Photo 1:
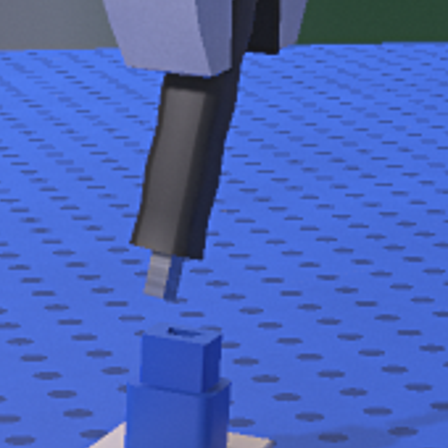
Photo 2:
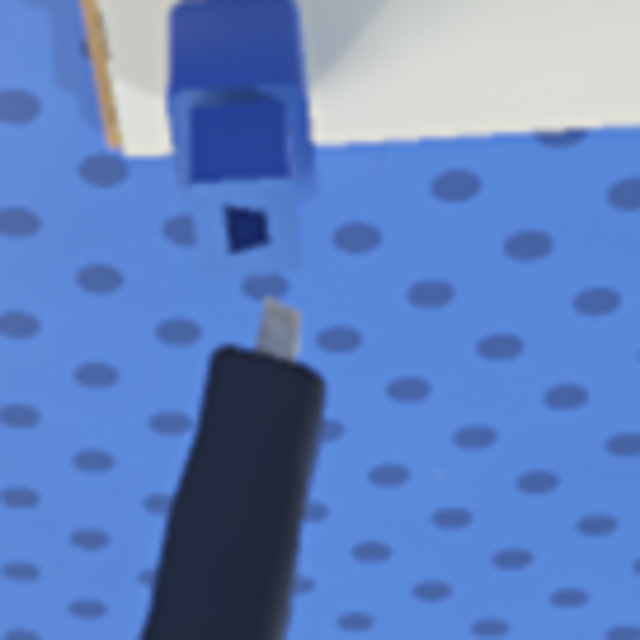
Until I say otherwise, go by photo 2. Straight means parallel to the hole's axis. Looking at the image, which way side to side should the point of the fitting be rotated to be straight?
Left
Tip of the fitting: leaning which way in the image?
Right
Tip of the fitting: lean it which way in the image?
Left
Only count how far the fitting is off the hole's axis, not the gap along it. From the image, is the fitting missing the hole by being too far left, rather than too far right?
No
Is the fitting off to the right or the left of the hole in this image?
The right
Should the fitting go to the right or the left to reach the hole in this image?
The left
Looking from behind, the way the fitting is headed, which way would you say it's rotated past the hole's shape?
Clockwise.
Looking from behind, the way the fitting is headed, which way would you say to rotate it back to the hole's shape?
Counterclockwise.
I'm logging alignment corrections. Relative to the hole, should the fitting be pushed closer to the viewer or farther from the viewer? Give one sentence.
It should be pushed closer to the viewer.
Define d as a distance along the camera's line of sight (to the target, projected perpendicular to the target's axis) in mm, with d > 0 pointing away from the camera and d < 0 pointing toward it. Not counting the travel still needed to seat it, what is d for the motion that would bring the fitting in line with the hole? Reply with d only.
-3.8
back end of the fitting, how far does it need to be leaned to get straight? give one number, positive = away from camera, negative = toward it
+4°
